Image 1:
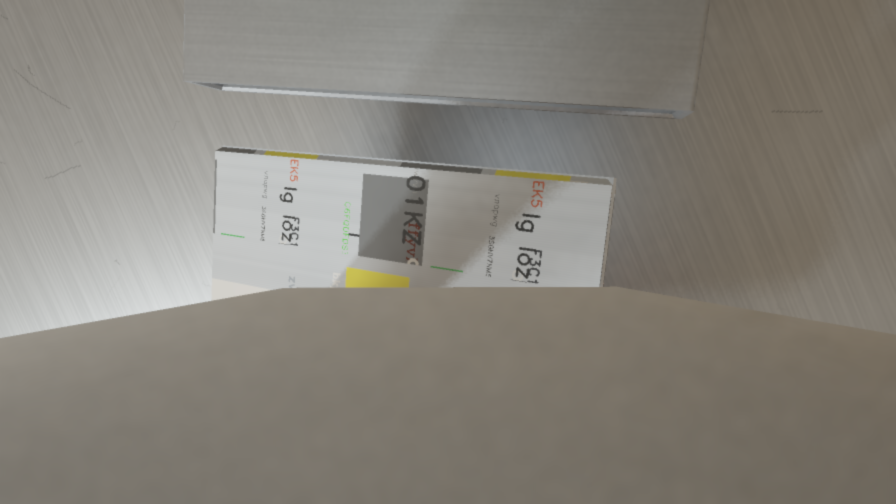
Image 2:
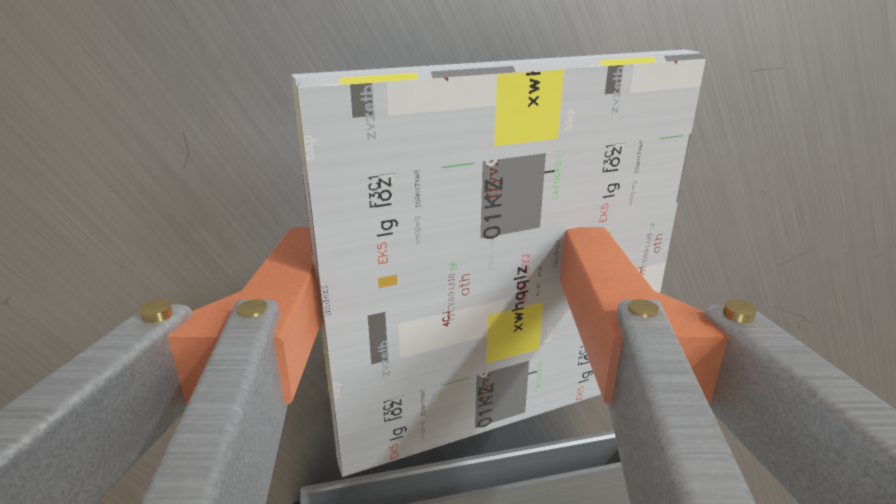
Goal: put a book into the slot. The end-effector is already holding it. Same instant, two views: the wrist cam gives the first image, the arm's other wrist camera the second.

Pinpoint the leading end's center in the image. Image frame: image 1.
(393, 159)

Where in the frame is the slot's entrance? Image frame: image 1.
(422, 99)

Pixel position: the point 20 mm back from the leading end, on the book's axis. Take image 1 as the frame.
(386, 260)

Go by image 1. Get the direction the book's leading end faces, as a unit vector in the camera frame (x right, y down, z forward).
[0.09, -0.99, -0.14]

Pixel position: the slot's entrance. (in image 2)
(482, 473)

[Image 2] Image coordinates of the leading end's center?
(502, 419)

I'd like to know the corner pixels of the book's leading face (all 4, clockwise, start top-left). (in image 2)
(340, 462), (628, 373), (638, 382), (344, 476)

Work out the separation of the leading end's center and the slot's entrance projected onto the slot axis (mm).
11.0 mm

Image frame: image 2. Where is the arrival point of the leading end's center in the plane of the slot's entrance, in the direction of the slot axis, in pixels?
(500, 450)

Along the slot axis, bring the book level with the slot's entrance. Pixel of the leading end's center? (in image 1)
(397, 101)

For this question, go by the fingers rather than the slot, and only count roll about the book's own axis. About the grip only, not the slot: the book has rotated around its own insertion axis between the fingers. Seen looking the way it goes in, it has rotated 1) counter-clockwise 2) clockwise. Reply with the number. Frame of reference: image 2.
1

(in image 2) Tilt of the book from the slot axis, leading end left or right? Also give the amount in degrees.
0°

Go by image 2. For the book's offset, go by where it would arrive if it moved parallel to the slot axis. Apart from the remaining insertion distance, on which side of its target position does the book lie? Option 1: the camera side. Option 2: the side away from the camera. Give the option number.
2

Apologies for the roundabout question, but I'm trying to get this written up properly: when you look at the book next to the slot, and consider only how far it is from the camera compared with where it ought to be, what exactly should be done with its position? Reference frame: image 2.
Move it closer to the camera

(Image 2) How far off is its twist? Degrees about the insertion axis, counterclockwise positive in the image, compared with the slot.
+10
